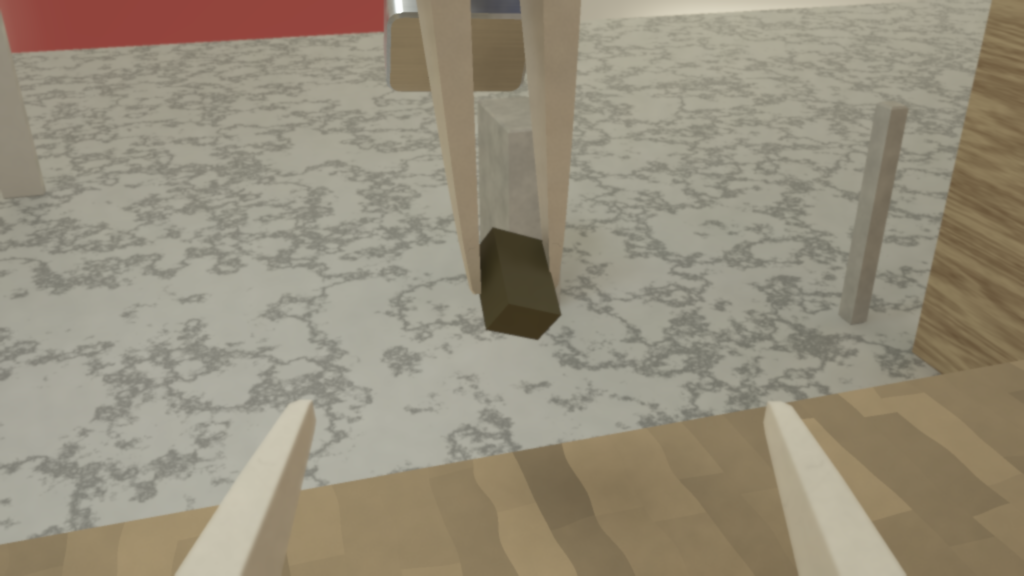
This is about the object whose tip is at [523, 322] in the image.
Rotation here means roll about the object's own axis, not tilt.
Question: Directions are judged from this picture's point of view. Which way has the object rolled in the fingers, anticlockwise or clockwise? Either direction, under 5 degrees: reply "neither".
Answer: Clockwise
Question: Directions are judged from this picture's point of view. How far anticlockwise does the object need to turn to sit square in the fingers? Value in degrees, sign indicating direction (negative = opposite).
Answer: 24
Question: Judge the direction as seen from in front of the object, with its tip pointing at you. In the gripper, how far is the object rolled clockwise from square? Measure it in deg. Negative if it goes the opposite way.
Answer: 24
